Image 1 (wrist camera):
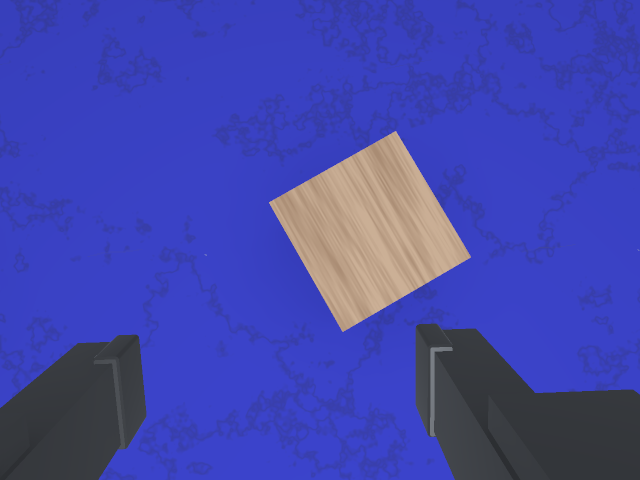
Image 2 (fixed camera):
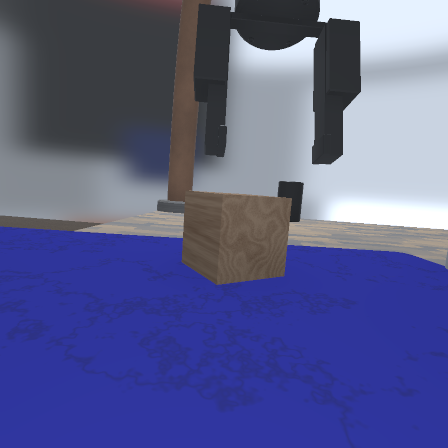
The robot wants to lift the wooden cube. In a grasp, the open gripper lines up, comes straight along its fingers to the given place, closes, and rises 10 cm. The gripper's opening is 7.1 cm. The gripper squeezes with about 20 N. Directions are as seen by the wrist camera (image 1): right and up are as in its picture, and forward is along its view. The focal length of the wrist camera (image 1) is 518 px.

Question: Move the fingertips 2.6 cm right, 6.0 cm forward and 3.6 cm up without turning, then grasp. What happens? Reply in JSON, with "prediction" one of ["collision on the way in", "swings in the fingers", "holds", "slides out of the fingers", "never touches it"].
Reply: {"prediction": "holds"}
